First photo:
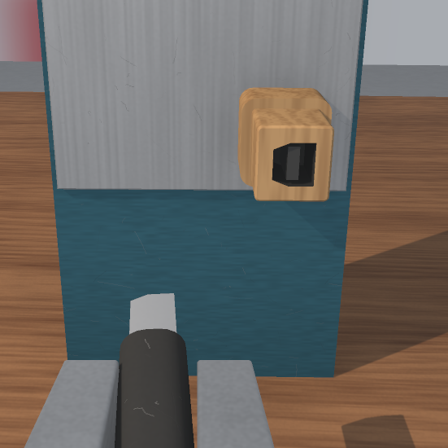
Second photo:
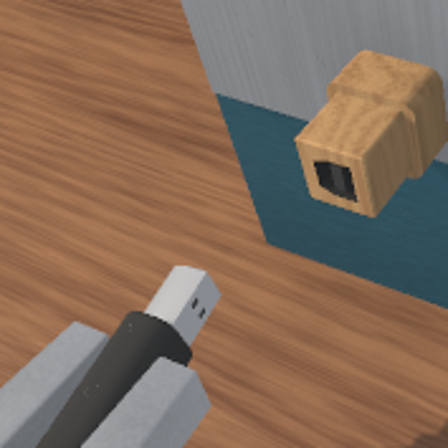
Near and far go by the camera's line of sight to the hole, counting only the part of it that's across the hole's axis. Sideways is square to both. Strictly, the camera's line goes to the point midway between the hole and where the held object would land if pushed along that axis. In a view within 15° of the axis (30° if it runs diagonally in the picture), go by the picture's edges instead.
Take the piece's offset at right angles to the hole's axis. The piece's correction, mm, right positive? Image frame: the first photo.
26.3 mm
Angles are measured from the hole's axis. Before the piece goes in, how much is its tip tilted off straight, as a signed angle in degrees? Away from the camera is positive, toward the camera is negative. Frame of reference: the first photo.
-7°
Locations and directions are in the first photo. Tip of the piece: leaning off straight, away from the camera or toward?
Toward
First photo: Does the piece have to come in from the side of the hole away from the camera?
Yes
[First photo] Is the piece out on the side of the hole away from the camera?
Yes
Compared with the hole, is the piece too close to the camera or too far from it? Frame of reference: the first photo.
Too far
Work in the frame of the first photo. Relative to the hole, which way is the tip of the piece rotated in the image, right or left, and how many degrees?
Left, 5 degrees
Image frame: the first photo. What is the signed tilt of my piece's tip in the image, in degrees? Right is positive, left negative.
-5°
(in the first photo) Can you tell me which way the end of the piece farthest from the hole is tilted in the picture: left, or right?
Right
